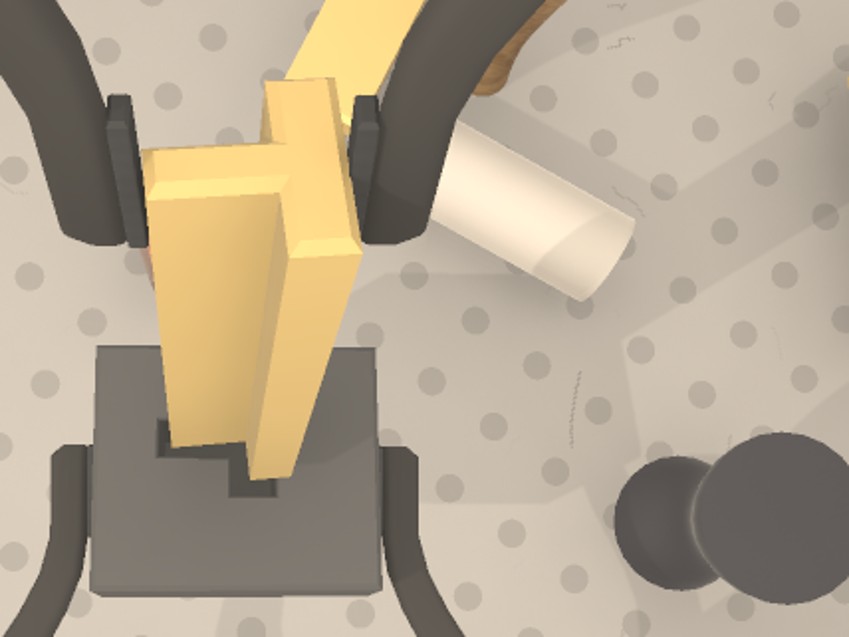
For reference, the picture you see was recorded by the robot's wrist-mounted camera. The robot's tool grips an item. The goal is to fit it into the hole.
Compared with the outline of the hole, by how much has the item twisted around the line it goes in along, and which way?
Anticlockwise, 6°.
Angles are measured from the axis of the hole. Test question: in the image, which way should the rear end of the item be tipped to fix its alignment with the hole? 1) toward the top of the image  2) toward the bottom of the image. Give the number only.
2
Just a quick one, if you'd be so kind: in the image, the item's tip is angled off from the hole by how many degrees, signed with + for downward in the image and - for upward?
+6°
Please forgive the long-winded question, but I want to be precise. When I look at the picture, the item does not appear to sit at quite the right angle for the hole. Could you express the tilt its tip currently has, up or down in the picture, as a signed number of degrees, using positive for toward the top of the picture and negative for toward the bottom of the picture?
-6°
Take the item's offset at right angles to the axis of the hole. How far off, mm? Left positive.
-1.9 mm
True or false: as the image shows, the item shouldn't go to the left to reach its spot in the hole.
False
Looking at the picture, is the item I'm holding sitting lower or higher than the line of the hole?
higher
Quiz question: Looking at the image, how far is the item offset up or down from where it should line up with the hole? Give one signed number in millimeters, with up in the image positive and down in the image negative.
+0.8 mm
